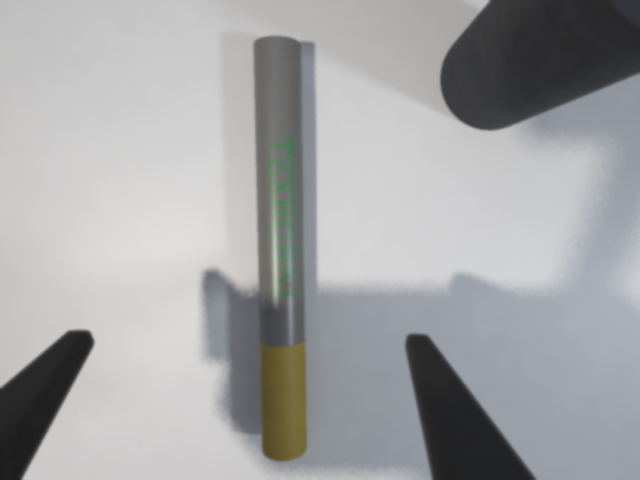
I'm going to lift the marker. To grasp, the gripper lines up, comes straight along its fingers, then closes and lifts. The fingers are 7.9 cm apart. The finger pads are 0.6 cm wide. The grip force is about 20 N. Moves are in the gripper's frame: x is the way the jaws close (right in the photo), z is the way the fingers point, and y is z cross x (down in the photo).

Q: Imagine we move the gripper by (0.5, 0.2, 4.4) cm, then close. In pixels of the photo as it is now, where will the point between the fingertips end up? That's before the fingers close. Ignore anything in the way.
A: (282, 244)

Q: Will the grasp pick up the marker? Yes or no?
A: Yes

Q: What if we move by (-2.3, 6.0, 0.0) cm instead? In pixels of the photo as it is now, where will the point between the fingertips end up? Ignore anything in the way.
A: (196, 461)

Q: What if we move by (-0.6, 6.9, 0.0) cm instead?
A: (247, 475)

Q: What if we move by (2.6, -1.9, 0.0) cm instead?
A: (358, 282)
